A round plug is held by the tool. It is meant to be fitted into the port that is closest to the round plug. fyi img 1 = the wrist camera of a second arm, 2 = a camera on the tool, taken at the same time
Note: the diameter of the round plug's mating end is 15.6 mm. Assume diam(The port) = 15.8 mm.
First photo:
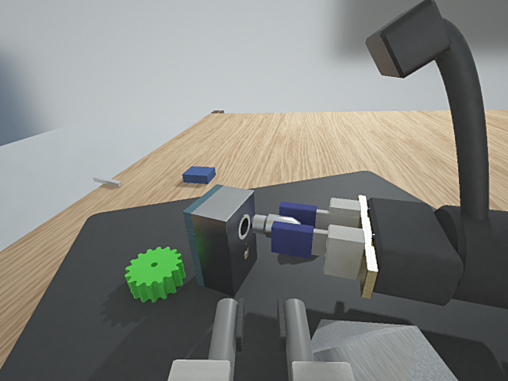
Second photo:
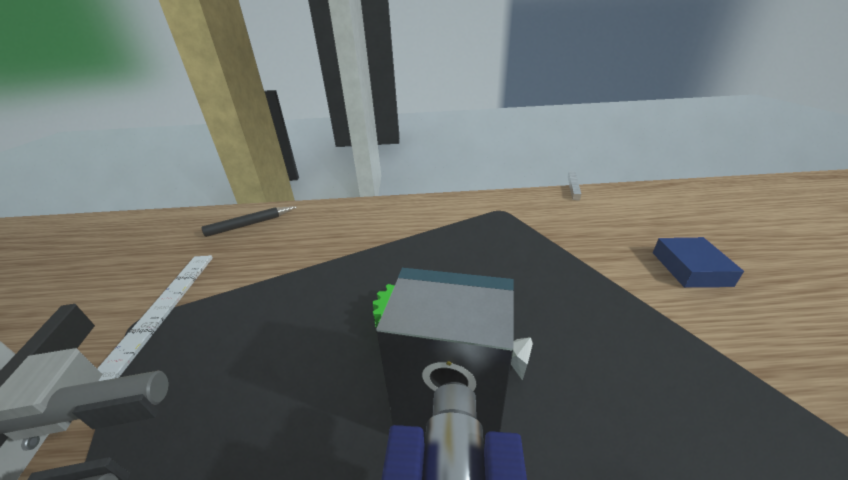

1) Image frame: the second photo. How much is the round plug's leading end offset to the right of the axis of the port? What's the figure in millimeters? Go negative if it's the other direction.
3

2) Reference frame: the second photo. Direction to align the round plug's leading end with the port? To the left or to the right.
left

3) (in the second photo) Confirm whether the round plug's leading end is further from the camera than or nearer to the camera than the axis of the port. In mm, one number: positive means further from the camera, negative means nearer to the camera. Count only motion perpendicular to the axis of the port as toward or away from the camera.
-3

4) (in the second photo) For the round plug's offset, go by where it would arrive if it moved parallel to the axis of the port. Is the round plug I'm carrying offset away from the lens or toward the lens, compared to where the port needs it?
It's offset toward the lens.
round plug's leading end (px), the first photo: (252, 223)
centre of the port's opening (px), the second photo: (448, 380)
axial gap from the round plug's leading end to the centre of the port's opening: 6 mm
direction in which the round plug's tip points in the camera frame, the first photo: [-0.96, -0.11, 0.27]
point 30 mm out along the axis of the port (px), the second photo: (435, 460)
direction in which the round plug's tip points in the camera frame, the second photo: [0.09, -0.56, 0.82]

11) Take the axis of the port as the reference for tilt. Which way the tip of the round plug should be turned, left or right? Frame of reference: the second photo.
It should be turned to the right.

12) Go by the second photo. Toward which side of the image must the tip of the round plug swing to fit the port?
Right
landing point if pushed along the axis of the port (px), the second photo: (456, 376)
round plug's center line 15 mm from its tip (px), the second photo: (454, 430)
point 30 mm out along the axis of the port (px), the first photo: (277, 234)
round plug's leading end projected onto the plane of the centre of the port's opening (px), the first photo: (245, 221)
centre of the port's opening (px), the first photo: (244, 226)
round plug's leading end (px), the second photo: (454, 390)
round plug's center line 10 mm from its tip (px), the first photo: (263, 224)

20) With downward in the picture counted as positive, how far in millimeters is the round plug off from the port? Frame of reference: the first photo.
-4 mm
